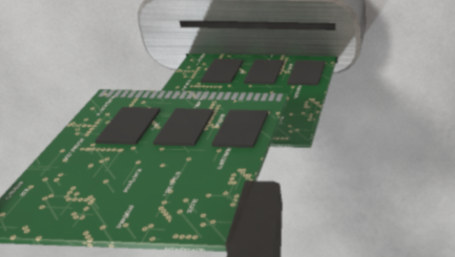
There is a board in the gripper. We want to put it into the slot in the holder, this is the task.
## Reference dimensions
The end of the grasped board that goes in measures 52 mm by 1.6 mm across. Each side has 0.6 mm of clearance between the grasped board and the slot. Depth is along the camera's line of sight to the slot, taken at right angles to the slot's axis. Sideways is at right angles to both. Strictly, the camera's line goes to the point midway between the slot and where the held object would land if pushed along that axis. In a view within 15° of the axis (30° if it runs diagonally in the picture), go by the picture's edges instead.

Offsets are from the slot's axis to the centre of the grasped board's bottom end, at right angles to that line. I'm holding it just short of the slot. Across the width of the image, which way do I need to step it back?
To the right.
